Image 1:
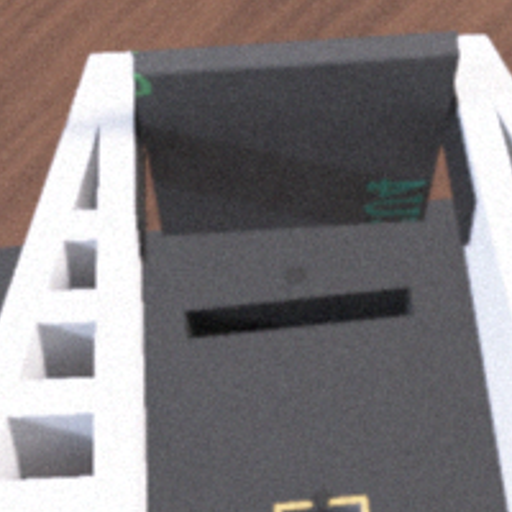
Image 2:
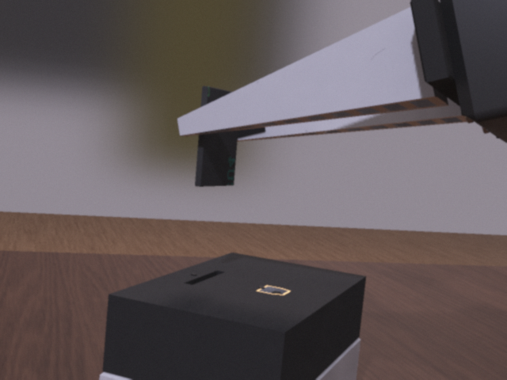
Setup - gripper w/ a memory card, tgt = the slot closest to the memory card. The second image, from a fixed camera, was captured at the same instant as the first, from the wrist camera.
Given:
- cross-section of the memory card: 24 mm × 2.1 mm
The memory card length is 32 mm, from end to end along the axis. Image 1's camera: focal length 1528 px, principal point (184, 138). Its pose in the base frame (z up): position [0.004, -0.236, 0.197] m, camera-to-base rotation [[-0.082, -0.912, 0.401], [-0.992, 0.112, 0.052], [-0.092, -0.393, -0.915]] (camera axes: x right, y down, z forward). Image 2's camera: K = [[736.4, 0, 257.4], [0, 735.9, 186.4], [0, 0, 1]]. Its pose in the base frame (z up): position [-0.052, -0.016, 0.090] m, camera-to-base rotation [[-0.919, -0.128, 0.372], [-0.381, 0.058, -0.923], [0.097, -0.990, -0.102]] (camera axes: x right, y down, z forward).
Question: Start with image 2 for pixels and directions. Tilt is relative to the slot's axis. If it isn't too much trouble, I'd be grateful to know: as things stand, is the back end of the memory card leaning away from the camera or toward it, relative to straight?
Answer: Away
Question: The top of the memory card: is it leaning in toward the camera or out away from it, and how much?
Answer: Out away from the camera, 3 degrees
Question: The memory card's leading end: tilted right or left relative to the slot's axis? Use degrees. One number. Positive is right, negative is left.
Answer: 1
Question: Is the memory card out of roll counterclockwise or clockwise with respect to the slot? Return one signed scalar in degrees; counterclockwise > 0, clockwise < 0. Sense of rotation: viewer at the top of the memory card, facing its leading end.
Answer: -2
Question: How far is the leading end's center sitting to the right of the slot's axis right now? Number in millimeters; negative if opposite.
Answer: 0.4
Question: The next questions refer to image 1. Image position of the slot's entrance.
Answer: (298, 313)
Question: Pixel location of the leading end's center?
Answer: (292, 218)
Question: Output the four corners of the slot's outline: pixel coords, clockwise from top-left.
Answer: (184, 310), (409, 286), (414, 315), (186, 339)
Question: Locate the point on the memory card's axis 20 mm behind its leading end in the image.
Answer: (293, 124)
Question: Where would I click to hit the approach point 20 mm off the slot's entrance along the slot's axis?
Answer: (293, 254)
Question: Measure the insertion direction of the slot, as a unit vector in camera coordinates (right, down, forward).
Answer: [0.09, 0.39, 0.91]
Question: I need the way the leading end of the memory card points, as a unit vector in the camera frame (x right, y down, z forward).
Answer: [0.06, 0.43, 0.90]
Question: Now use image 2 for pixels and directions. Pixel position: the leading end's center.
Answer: (215, 185)
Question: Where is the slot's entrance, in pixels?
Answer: (205, 277)
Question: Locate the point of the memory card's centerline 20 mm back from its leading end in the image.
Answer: (219, 126)
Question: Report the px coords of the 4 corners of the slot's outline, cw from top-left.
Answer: (183, 283), (217, 270), (225, 272), (192, 284)
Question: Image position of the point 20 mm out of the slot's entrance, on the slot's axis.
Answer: (210, 219)
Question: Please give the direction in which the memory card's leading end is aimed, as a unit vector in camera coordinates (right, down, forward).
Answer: [-0.08, 1.00, 0.06]
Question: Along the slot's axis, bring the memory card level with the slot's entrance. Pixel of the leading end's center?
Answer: (206, 277)
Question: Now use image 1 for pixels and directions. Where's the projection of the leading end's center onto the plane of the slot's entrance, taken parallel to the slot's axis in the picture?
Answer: (300, 316)
